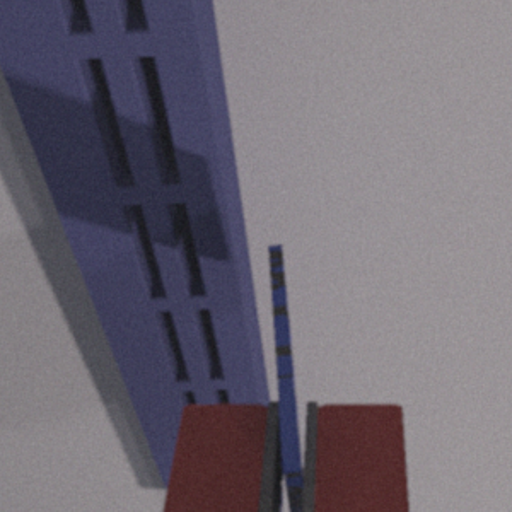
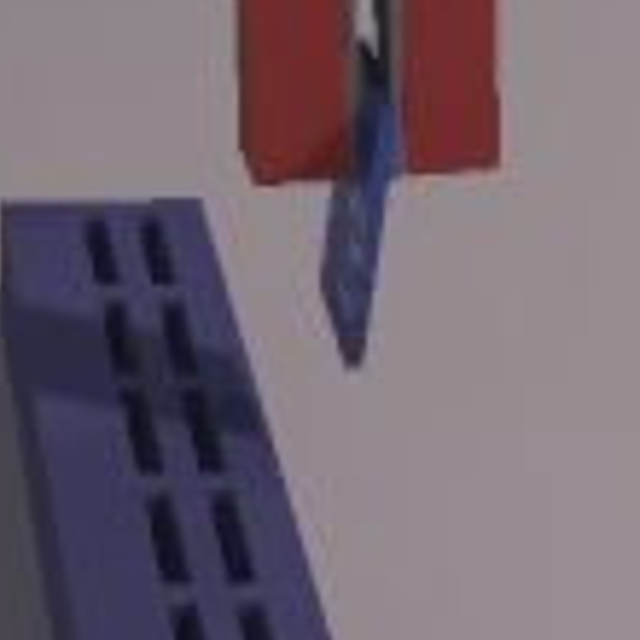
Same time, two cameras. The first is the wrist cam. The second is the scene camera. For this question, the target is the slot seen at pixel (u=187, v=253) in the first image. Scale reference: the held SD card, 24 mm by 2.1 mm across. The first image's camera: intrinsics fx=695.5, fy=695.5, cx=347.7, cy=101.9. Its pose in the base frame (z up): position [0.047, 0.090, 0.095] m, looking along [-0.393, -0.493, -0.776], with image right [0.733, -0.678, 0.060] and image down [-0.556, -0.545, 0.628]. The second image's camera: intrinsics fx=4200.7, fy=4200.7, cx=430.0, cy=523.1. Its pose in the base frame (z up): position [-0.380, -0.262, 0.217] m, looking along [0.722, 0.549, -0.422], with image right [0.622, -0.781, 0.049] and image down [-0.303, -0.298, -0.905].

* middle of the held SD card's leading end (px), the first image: (280, 290)
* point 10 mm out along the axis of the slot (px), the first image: (180, 302)
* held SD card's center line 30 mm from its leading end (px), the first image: (296, 492)
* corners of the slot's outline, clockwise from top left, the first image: (166, 205), (185, 204), (205, 296), (189, 297)
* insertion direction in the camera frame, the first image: [-0.06, -0.63, 0.78]
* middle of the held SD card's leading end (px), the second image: (339, 327)
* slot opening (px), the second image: (201, 428)
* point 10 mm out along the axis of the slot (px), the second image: (204, 350)
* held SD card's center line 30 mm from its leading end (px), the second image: (372, 91)
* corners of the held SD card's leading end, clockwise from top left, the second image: (318, 284), (335, 285), (362, 371), (344, 370)
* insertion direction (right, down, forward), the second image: [-0.05, 0.91, 0.42]
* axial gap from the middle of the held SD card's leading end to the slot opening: 11.2 mm
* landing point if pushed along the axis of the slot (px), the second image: (336, 413)
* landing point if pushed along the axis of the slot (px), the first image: (281, 235)

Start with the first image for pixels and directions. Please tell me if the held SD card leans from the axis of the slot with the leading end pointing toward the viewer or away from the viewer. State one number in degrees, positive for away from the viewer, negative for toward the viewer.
-1.8

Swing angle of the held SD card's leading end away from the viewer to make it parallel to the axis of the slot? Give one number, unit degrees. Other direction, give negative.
+1.8

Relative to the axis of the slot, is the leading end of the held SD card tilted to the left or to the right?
left

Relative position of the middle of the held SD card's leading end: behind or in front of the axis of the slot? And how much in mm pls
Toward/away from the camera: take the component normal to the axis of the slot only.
in front, 6.1 mm

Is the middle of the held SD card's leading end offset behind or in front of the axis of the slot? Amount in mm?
in front, 6.1 mm
